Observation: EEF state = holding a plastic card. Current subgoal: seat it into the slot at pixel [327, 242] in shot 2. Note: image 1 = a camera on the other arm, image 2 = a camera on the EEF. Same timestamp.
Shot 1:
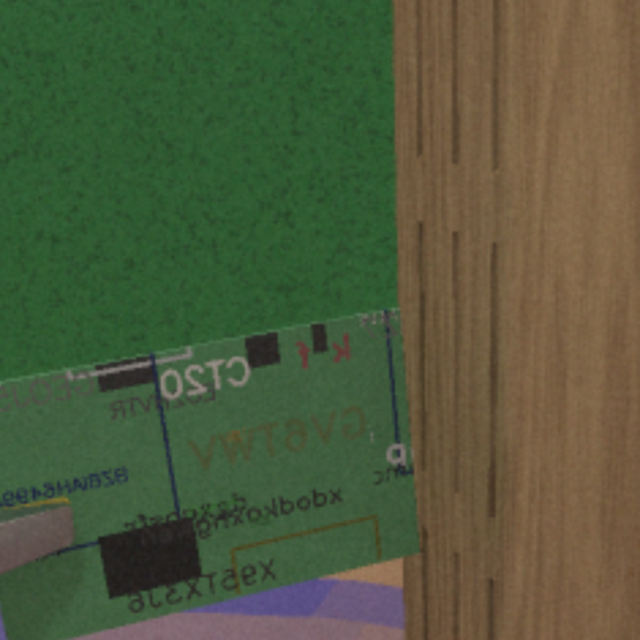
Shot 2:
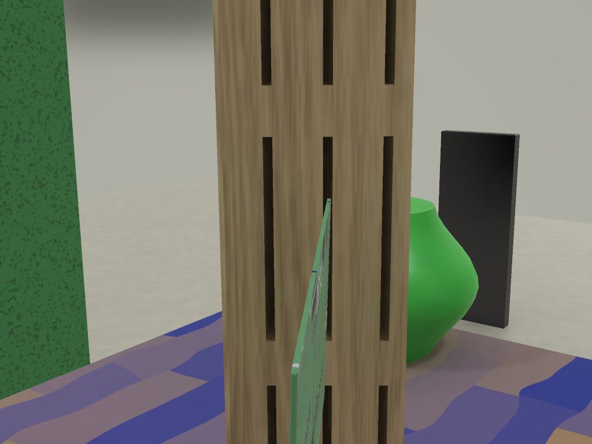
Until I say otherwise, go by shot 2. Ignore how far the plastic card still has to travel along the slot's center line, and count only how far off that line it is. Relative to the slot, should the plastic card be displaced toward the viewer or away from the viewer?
Toward the viewer
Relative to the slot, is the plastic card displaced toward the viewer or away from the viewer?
Away from the viewer
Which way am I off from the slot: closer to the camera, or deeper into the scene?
Deeper into the scene.
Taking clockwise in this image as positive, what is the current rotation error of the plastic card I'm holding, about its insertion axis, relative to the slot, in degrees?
+2°
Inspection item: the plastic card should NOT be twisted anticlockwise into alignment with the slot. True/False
False
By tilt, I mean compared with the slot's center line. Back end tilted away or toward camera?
away
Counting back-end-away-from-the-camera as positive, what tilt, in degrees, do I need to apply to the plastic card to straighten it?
-4 degrees
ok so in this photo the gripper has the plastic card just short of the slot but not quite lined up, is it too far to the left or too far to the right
too far to the left
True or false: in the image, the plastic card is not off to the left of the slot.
False
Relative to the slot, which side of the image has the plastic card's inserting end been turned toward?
Right
